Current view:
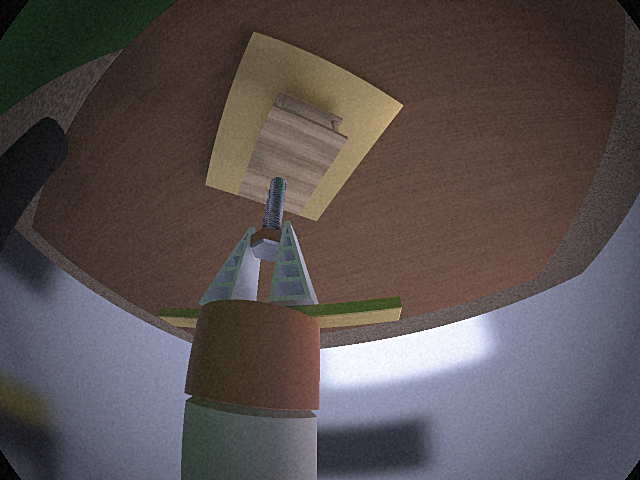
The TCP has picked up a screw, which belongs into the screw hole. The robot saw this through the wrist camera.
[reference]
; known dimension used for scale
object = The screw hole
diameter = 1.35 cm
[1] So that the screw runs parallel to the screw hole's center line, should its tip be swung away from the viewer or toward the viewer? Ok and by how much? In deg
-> 0.0°
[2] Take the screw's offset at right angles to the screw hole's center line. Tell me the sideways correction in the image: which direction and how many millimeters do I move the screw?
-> Left, 3 mm
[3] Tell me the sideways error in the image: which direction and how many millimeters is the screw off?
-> Right, 3 mm
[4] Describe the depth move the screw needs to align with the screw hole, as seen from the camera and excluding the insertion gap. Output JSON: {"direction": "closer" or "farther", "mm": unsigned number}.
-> {"direction": "farther", "mm": 20}
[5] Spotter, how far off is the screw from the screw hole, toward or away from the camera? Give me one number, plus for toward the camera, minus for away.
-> +20 mm
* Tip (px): (278, 182)
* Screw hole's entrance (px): (273, 189)
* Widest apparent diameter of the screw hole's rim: 16 px
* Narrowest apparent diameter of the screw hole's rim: 12 px
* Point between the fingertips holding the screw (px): (272, 231)
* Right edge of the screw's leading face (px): (286, 184)
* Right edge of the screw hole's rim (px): (281, 190)
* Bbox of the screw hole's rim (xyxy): [265, 183, 281, 195]
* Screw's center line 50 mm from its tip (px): (270, 234)
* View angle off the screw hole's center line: 39.2°
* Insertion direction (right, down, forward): [-0.03, -0.79, 0.62]
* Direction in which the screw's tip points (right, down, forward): [-0.03, -0.79, 0.62]
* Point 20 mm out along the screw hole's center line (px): (270, 205)
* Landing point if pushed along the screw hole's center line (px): (280, 171)
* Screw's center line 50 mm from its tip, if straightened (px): (270, 234)
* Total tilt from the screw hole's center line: 0.0°
